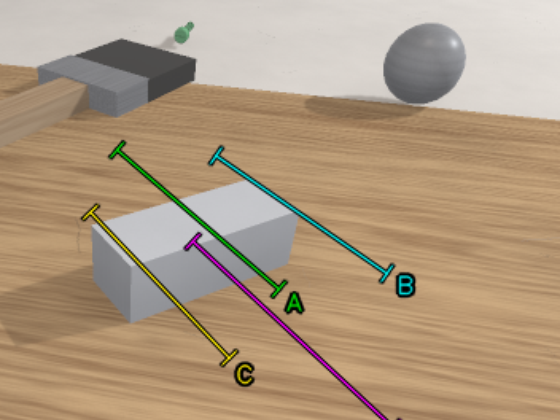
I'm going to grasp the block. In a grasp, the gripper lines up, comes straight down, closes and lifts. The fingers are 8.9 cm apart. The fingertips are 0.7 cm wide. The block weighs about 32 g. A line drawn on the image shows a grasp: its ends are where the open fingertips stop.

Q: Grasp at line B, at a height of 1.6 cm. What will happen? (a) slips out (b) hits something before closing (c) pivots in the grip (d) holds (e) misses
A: e
